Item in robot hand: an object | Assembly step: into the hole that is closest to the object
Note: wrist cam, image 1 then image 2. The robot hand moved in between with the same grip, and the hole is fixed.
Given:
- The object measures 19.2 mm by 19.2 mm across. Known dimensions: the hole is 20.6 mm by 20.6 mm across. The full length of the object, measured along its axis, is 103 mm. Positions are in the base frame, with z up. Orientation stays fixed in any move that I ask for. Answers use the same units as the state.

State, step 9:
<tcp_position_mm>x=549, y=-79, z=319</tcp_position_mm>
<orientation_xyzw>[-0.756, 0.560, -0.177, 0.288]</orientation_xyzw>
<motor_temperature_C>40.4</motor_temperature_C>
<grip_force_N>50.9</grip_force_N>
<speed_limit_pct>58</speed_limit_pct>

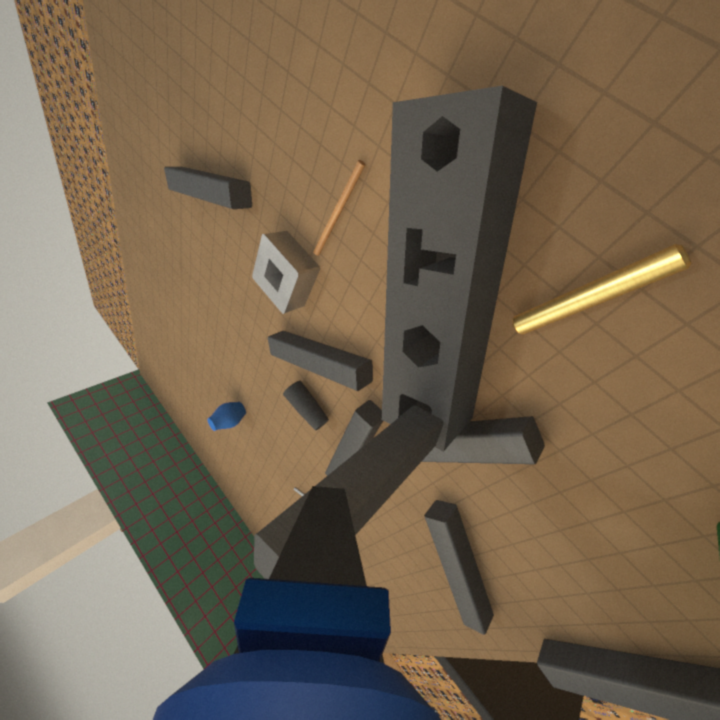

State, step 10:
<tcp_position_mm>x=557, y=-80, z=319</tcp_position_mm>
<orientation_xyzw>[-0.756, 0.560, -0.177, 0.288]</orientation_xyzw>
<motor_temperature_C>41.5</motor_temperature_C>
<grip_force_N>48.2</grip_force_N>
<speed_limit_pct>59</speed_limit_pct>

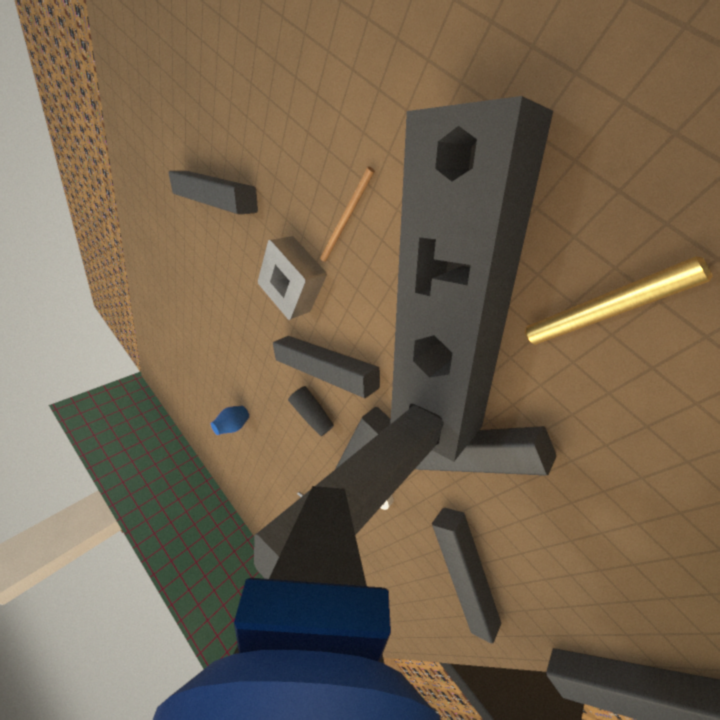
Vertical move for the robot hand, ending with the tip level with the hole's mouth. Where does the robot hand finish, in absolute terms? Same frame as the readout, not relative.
x=557, y=-80, z=317
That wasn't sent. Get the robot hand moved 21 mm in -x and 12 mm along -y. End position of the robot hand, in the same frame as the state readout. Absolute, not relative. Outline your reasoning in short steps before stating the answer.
Now at x=557, y=-80, z=319
Move by x=-21, y=-12, z=0
x: 557 - 21 = 536
y: -80 - 12 = -92
z: 319 + 0 = 319
=> x=536, y=-92, z=319
